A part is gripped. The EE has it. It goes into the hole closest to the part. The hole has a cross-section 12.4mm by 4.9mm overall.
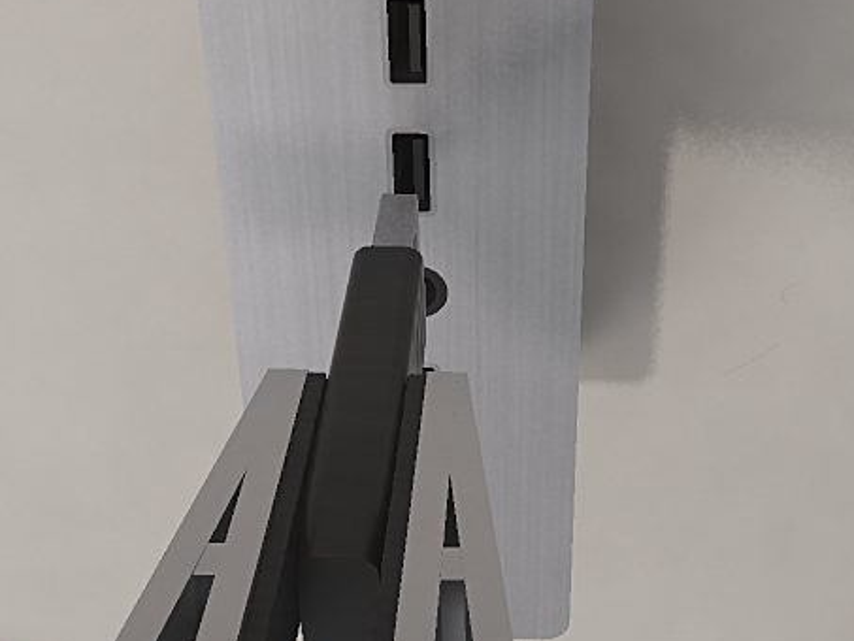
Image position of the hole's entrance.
[411, 172]
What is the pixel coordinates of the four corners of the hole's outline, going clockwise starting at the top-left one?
[391, 132], [428, 133], [430, 211], [394, 211]
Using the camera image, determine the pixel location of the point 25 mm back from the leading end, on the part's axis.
[377, 380]
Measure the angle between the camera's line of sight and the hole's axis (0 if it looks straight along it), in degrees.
33.2
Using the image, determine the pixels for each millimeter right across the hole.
7.4
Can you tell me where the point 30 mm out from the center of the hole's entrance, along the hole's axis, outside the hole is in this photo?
[386, 318]
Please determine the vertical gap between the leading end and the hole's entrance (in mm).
13.5
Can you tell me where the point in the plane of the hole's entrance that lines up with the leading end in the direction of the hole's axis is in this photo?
[411, 172]
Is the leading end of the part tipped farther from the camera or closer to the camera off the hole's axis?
Closer
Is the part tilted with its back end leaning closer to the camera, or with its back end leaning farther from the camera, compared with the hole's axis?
Farther
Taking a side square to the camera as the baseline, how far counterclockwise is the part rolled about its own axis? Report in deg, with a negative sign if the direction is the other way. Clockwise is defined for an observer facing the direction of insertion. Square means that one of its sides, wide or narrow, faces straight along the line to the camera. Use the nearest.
9.4
